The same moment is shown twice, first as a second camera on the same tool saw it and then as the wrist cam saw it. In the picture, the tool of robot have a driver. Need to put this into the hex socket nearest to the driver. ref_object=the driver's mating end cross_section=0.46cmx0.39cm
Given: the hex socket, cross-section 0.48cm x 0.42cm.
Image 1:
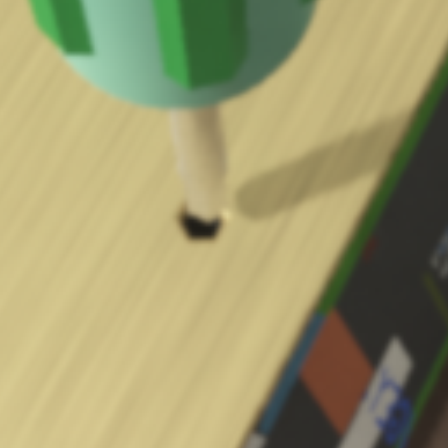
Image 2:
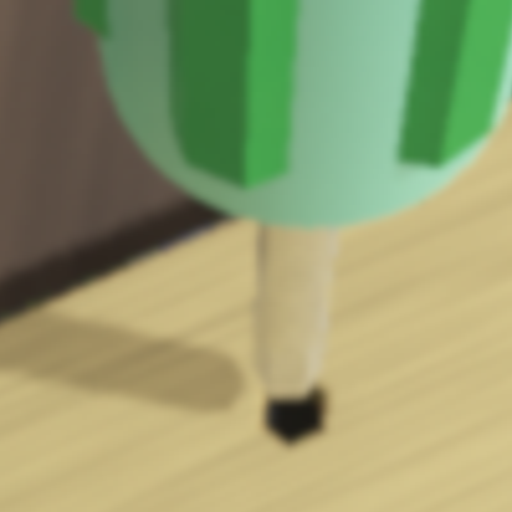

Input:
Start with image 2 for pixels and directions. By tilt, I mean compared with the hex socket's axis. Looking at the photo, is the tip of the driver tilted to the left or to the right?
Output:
To the left.
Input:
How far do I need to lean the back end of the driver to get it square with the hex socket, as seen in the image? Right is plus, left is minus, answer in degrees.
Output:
-2°
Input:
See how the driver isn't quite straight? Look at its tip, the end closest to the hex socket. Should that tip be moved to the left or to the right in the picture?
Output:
Right
